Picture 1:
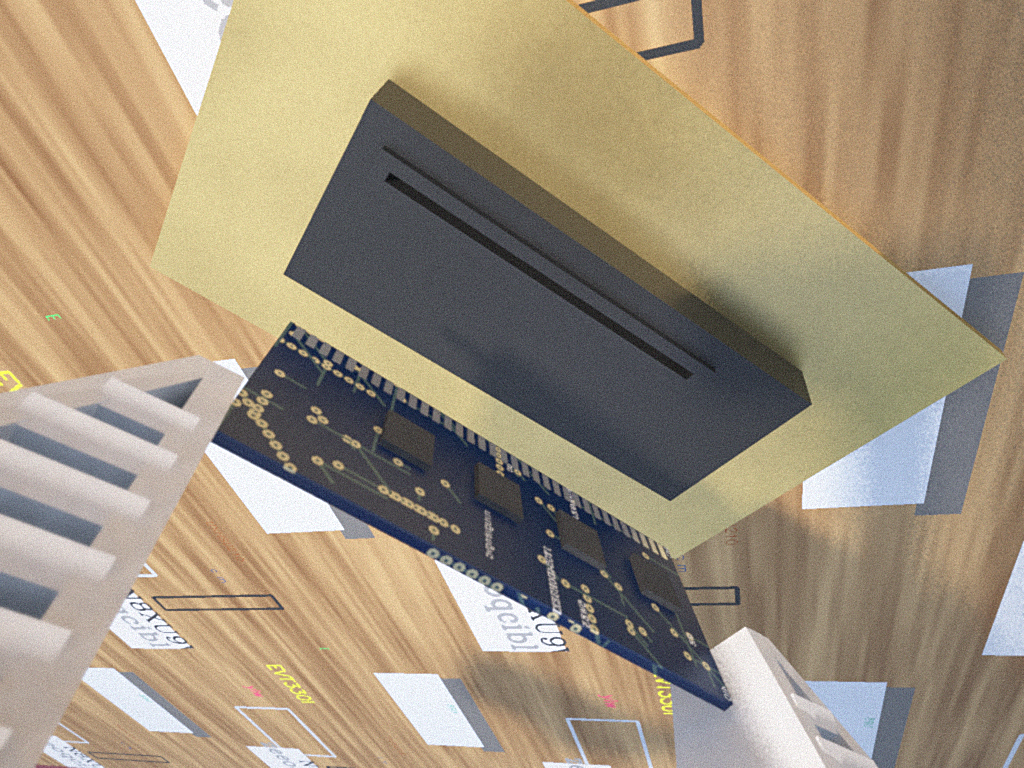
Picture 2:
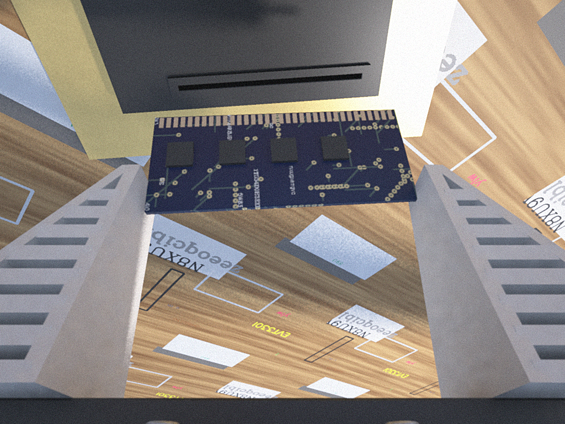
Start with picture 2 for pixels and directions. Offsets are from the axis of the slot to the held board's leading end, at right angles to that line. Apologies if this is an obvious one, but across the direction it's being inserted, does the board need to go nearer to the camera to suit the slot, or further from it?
further
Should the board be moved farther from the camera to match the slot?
Yes
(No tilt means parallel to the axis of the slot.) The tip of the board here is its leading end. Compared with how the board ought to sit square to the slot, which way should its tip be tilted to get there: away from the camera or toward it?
Away from the camera
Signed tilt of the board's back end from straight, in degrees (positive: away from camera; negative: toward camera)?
+20°
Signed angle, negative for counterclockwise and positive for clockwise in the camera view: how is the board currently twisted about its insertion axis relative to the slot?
2°
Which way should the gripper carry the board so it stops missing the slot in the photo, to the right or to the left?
It should carry it to the left.
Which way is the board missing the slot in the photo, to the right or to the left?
It's missing it to the right.
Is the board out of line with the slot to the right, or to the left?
right
